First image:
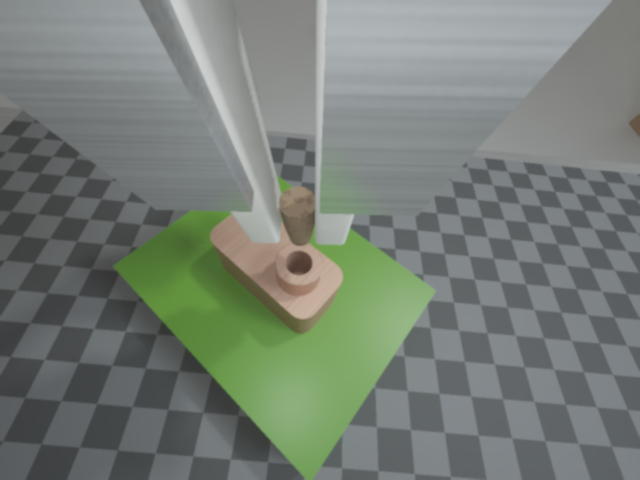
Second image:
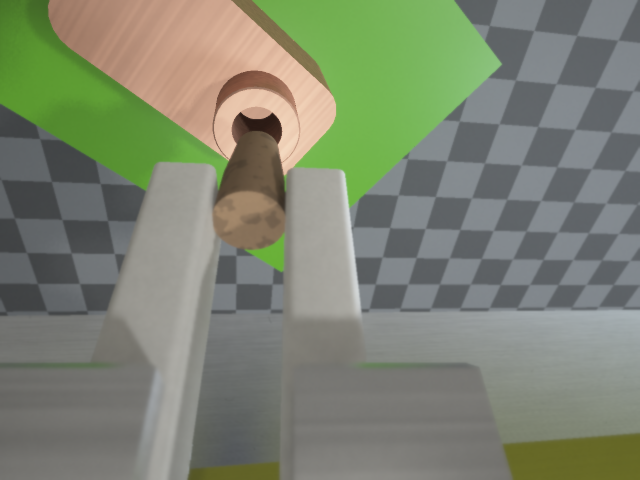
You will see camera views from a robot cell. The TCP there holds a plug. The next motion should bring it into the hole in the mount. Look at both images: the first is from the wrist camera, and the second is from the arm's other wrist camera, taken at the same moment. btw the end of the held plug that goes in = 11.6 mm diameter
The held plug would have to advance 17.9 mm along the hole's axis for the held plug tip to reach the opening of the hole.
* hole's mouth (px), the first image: (299, 262)
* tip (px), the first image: (300, 236)
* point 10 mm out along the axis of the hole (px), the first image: (299, 252)
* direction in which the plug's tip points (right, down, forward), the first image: [0.00, 0.45, 0.89]
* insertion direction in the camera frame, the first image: [-0.07, 0.51, 0.86]
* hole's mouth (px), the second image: (257, 131)
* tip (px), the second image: (257, 150)
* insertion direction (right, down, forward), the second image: [-0.13, -0.59, 0.80]
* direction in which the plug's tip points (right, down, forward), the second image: [-0.05, -0.65, 0.76]
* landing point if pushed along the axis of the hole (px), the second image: (256, 119)
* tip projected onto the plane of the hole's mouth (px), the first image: (299, 256)
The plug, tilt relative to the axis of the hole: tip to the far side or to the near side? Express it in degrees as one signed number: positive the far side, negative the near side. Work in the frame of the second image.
-4
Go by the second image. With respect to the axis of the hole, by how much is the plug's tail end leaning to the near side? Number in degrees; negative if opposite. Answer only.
-4
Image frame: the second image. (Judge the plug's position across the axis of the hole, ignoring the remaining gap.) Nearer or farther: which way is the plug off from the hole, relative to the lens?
Nearer
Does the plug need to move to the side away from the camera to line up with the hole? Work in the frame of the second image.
Yes
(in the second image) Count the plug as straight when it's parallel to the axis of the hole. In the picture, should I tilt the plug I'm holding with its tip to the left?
Yes
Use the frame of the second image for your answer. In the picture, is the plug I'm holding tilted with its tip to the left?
No
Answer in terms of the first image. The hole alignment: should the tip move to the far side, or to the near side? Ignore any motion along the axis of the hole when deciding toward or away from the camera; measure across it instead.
near side
